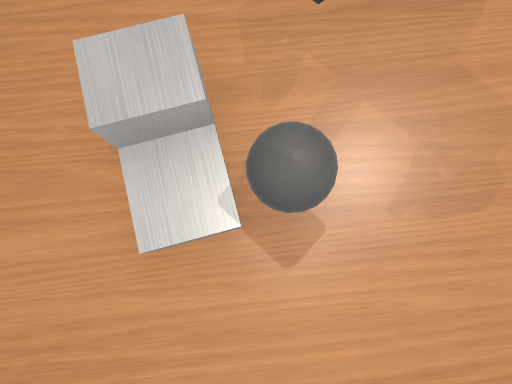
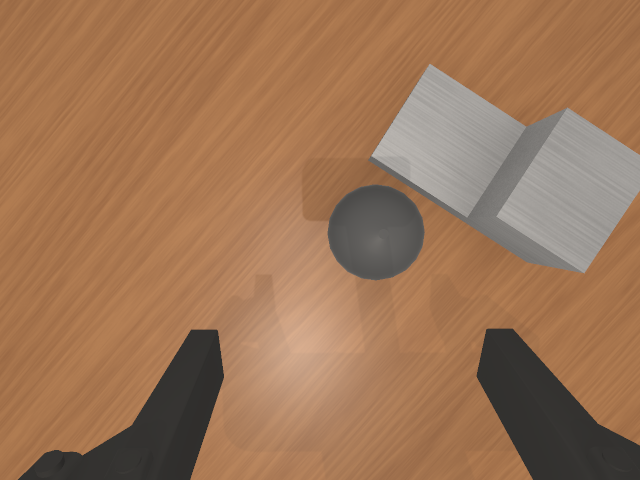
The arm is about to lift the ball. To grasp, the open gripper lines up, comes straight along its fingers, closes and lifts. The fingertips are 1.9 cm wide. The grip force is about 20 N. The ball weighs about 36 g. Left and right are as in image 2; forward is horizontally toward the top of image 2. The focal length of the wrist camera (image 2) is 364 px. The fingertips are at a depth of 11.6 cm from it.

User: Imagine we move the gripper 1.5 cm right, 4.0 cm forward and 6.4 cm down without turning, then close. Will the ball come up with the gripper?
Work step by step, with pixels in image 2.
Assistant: Open fingertips: (286, 226) and (455, 226)
Their height above the table: 3.2 cm
Way in: clear.
The fingers overlap it by 1.8 cm from their tips.
Width at the pads: 4.6 cm
Once gripped, the pads press on it about 10° from head-on.
Weight: about 36 g
Center of mass: (375, 232)
The pads can hold that.
Answer: Yes.

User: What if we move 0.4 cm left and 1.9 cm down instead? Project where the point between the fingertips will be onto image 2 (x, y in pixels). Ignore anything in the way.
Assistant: (334, 335)

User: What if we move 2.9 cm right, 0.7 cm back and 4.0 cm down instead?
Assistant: (411, 337)
